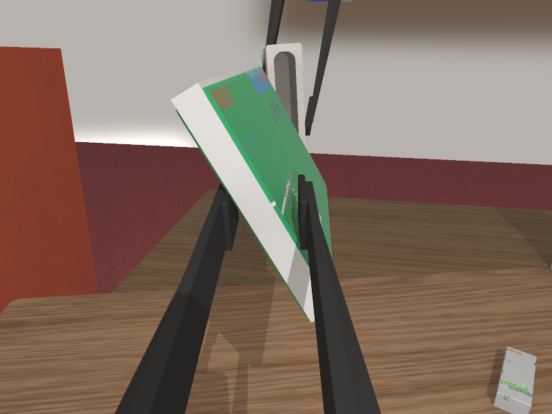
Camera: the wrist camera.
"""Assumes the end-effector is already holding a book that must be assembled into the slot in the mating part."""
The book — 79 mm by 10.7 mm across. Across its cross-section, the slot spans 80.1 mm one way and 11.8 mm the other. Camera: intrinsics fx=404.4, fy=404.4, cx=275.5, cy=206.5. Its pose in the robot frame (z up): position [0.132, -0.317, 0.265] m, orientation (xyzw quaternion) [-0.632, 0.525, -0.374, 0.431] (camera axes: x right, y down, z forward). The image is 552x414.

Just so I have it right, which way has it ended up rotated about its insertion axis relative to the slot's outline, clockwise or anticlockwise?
Anticlockwise
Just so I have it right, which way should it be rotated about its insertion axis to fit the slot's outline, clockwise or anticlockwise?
Clockwise
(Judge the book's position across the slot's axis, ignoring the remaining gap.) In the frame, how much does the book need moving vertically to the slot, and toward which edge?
2.7 mm, toward the top edge
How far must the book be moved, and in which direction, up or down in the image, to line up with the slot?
2.7 mm up
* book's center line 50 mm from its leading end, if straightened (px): [297, 152]
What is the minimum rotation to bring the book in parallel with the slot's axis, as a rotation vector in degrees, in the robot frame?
[0, 2, 9]
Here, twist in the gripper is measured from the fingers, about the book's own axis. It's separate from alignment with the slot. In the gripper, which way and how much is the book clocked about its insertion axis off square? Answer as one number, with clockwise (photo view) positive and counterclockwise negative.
-28°
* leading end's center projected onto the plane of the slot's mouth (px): [286, 131]
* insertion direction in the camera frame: [-0.06, -0.34, 0.94]
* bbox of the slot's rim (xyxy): [274, 51, 300, 192]
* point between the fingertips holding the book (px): [267, 197]
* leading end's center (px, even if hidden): [287, 133]
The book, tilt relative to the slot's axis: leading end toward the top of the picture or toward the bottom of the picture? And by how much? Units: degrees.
up, 2°
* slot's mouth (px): [288, 126]
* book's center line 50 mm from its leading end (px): [280, 156]
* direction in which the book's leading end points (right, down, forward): [0.09, -0.37, 0.92]
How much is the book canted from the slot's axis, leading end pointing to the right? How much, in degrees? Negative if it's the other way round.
9
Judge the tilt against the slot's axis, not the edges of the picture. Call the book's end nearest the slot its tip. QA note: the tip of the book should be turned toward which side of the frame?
Left
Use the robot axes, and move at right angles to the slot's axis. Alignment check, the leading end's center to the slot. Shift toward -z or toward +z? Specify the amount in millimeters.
+z, 2.7 mm
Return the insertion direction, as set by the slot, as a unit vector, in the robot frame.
[0.97, 0.23, -0.01]
